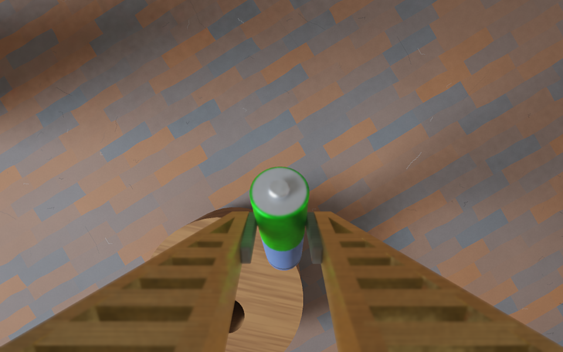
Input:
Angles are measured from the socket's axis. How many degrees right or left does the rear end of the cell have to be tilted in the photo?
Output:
9° right.

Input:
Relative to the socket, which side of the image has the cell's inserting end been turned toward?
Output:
Right

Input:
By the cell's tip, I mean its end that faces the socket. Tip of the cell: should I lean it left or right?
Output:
Left.

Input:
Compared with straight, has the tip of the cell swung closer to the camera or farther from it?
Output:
farther

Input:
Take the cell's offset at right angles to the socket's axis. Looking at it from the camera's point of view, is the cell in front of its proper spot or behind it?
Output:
front

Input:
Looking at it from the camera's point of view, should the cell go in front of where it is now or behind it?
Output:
behind

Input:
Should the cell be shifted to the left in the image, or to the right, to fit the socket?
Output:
It should be shifted to the left.

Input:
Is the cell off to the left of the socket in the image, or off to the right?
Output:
It's off to the right.

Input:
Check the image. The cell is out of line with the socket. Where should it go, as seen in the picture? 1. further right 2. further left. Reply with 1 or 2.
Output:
2
